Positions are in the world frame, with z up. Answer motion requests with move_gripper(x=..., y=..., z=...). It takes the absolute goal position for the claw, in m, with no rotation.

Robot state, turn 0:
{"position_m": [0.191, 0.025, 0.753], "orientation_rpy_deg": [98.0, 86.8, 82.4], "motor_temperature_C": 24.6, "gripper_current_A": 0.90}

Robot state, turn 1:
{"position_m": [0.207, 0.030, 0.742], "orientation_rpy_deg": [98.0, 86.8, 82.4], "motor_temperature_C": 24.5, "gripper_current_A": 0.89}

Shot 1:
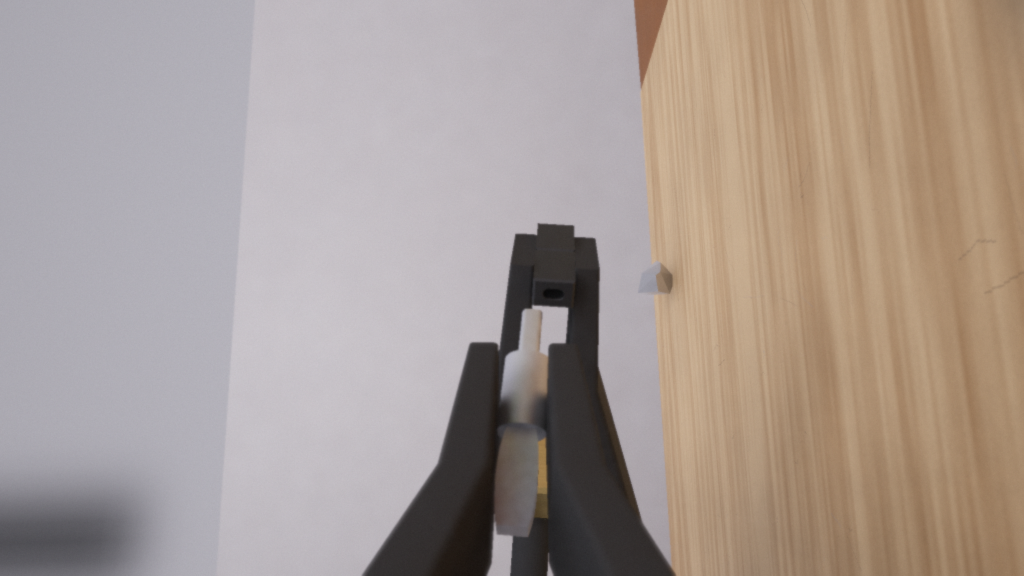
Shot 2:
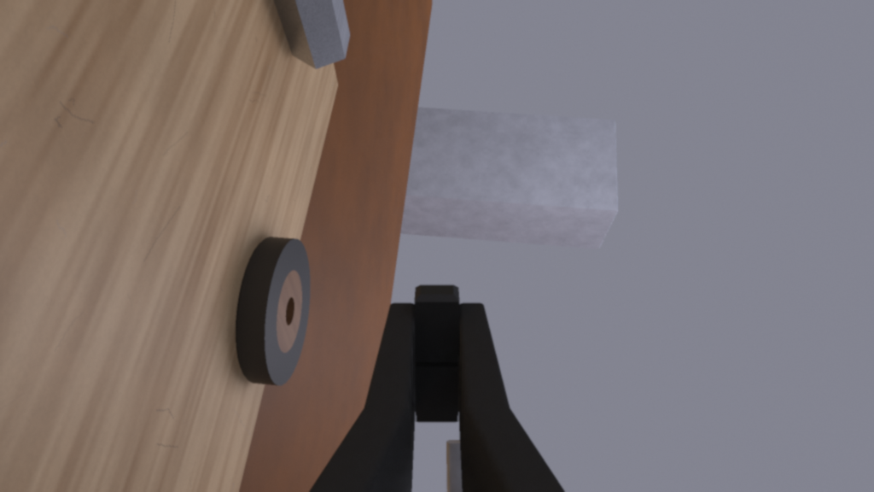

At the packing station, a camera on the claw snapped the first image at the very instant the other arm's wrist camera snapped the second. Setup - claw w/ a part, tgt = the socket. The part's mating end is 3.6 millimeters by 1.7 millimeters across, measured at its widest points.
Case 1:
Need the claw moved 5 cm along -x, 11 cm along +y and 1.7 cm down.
move_gripper(x=0.157, y=0.140, z=0.725)
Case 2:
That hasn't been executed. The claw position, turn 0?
[0.191, 0.025, 0.753]
